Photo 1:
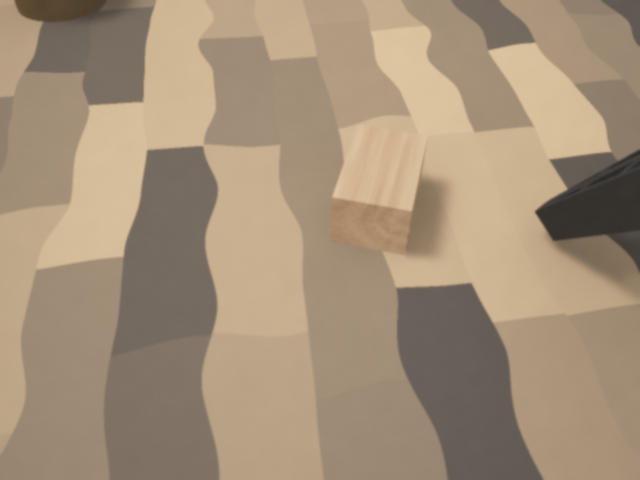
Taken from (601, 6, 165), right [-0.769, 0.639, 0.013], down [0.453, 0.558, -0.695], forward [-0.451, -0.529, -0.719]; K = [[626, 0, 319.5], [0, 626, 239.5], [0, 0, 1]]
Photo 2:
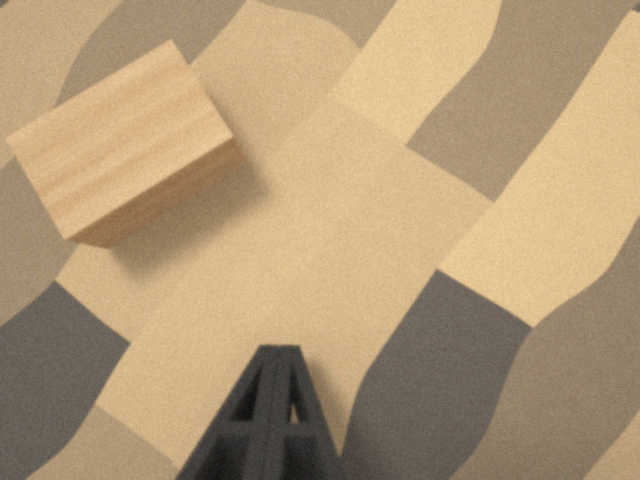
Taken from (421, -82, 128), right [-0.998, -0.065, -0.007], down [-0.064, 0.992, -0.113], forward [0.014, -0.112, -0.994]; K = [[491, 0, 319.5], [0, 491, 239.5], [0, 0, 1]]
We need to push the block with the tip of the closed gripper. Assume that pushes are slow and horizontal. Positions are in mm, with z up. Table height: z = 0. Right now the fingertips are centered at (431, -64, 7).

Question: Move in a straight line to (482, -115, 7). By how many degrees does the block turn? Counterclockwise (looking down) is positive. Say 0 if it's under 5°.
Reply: -50
